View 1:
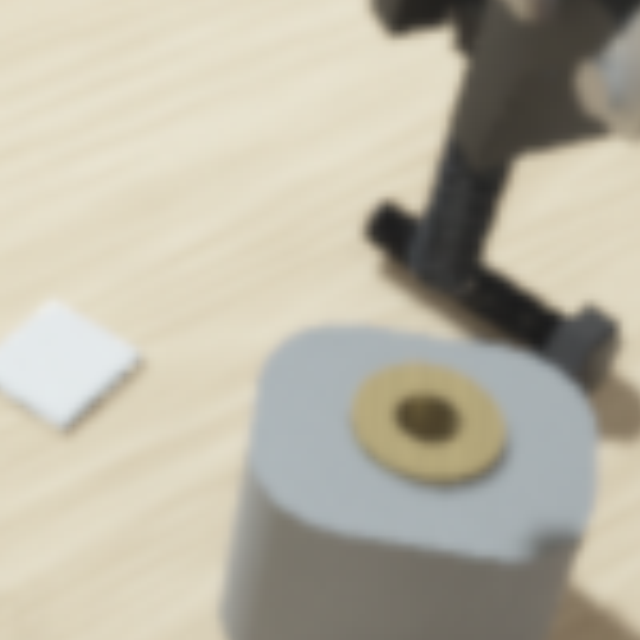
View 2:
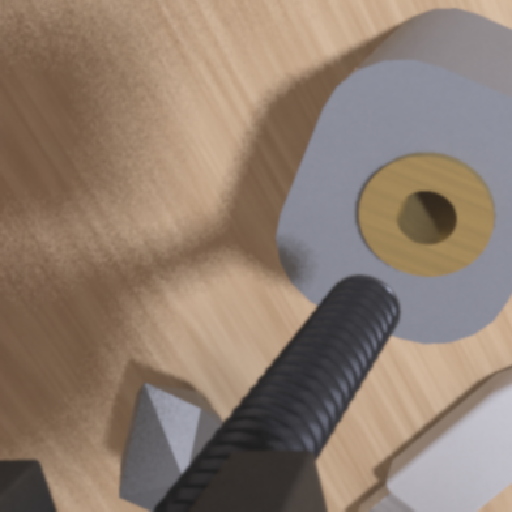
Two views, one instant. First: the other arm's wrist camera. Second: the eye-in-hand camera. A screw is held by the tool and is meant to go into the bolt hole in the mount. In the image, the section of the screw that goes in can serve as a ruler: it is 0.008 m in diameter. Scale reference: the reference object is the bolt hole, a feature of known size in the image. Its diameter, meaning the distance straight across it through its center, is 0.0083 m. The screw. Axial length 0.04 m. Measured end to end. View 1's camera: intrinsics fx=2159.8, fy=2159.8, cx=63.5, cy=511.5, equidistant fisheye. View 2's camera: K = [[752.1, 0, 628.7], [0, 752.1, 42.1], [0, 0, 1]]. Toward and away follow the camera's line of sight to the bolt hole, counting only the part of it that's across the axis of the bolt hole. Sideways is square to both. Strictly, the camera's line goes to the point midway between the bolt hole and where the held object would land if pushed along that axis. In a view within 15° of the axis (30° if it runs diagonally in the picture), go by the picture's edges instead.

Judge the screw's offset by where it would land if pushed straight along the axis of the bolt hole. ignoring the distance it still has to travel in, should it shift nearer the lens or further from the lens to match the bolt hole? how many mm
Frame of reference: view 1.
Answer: further from the lens, 2.4 mm
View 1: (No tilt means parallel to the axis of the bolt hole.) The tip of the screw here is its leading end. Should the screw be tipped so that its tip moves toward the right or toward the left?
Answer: Its tip should move toward the right.
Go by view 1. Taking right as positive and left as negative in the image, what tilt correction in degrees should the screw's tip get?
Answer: 3°
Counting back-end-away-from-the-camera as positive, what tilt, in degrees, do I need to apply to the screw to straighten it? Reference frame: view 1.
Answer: 6 degrees
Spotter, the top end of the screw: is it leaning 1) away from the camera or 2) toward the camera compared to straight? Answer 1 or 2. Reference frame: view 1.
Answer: 2
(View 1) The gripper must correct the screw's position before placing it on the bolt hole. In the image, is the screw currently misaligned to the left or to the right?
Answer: To the left
